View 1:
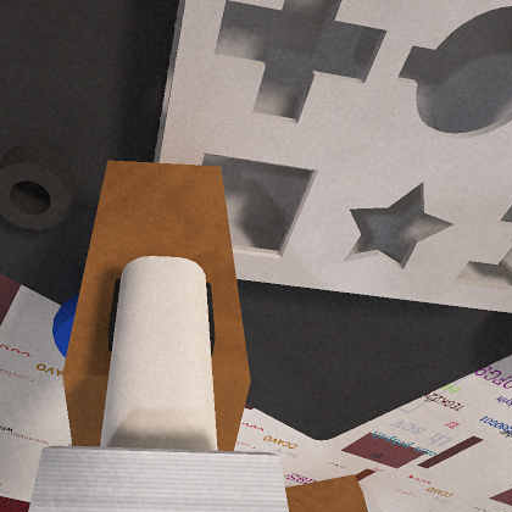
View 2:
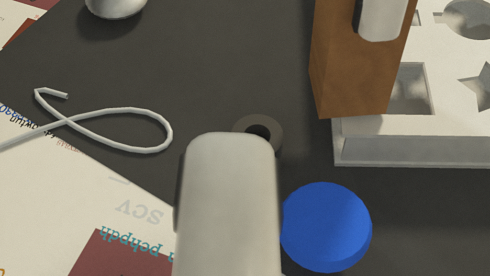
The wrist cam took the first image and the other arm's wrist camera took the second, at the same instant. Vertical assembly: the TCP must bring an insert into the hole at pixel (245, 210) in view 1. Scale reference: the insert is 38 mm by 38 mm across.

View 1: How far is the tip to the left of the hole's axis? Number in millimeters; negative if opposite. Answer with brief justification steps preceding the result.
Tip at (162, 211), hole at (245, 210)
Gap along the axis ≈ 1.4 mm
Pushed straight in, it lands at (162, 209)
Its miss has a component of 82.7 px left
Scale that way ≈ 2.76 px/mm
Offset = 82.7 / 2.76 = 30.0 mm
=> +30.0
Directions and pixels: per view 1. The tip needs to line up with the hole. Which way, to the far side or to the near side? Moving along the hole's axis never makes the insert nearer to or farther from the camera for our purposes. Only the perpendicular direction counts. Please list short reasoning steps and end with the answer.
View 1: tip at (162, 211), hole at (245, 210)
View 2: tip at (345, 91), hole at (395, 87)
Let g be the gap along the axis, d the offset away from view 1's camera, and s the offset to the right in view 1
s ≈ -29.9 mm
In view 1 it looks -5.1 mm out along the axis: 0.59 g + 0.8 d + 0.11 s = -5.1
In view 2 it looks -10.5 mm out along the axis: 0.66 g - 0.6 d + 0.45 s = -10.5
Solving: g = 1.4 mm, d = -3.3 mm
=> Far side
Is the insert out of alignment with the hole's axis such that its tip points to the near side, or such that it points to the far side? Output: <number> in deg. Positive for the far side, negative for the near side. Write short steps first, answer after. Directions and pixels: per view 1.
If it were straight, the insert would be seen about 36° from end-on
It's seen about 32° from end-on
Its tail end leans 36 - 32 = 4° to the near side, so its tip points to the far side
=> +4
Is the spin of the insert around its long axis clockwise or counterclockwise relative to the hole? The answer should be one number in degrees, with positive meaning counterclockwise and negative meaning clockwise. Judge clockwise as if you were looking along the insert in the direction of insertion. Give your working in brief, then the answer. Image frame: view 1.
Across its tip, its midline runs from (109, 208) to (214, 214)
Matched to the hole, that would run from (109, 203) to (213, 218)
So it's rolled about 6° counterclockwise
=> +6
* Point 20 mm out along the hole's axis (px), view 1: (251, 245)
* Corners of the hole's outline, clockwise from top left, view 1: (204, 155), (314, 172), (279, 256), (183, 243)
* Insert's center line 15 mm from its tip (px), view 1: (161, 235)
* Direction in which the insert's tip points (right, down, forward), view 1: [0.00, -0.66, 0.75]
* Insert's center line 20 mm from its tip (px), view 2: (350, 67)
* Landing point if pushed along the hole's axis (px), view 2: (345, 92)
